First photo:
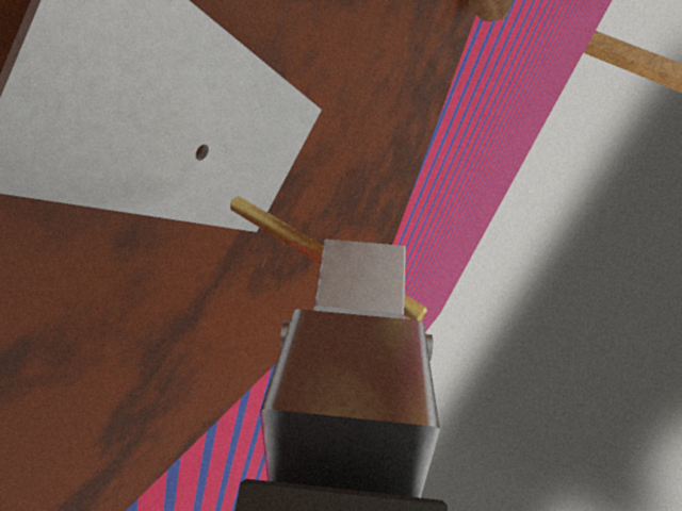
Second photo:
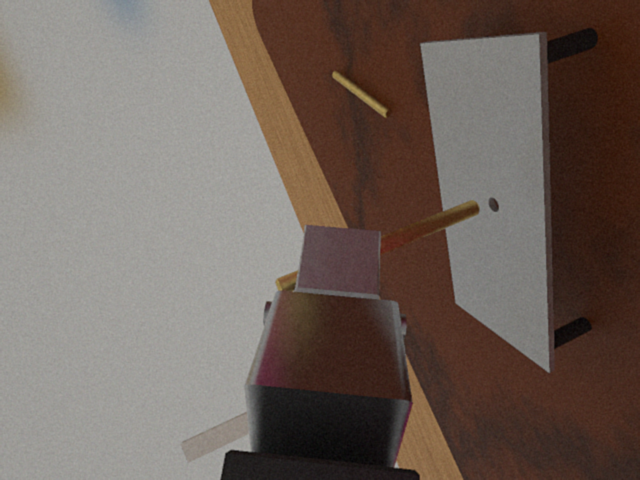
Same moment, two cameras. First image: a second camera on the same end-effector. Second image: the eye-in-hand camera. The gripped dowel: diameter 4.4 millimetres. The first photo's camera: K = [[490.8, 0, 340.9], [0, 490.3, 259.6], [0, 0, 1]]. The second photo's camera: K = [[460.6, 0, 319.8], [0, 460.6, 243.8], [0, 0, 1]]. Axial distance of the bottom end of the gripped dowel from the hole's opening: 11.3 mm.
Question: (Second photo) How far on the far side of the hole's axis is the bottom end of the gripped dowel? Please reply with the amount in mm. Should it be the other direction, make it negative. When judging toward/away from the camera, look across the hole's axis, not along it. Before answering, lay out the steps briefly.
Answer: The second photo: tip at [476, 206], hole at [493, 204]
The first photo: tip at [233, 202], hole at [202, 152]
Let g be the gap along the axis, d the offset away from the second photo's camera, and s the offset downward in the second photo
s ≈ -1.4 mm
In the second photo it looks 4.2 mm out along the axis: 0.83 g + 0.55 d = 4.2
In the first photo it looks 13.1 mm out along the axis: 0.8 g - 0.36 d - 0.48 s = 13.1
Solving: g = 11.3 mm, d = -9.4 mm
Final answer: -9.4
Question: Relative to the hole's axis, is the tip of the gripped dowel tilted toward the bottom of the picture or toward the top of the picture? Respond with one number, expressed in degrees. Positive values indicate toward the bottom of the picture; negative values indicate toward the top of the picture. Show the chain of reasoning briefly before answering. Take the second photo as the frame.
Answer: Tip at [476, 206]
50 mm back along its center line: [306, 276]
If it were straight, that would be at [307, 275]
The difference has a component of 0.2 px toward the top of the picture
At about 4.05 px/mm, that's 0.2 / 4.05 = 0.0 mm
Its back end leans asin(0.0 / 50) = 0° that way
Final answer: 0
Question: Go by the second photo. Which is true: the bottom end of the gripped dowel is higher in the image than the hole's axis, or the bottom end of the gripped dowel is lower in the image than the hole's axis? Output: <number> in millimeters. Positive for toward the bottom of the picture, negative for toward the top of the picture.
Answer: -1.4
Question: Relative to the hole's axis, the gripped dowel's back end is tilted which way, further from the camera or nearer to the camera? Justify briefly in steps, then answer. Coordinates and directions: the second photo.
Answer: If it were straight, the gripped dowel would be seen about 58° from end-on
It's seen about 60° from end-on
Its back end leans 60 - 58 = 2° further from the camera, so its tip points nearer to the camera
Final answer: further
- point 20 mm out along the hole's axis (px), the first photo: [261, 188]
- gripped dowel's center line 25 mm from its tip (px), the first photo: [309, 247]
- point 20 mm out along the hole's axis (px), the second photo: [435, 228]
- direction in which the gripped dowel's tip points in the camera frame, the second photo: [0.91, -0.36, 0.19]
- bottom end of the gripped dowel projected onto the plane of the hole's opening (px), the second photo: [510, 192]
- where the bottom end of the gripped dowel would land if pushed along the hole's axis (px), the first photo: [202, 182]
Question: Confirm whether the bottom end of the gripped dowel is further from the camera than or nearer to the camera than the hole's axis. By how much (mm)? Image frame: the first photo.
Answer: further, 7.0 mm
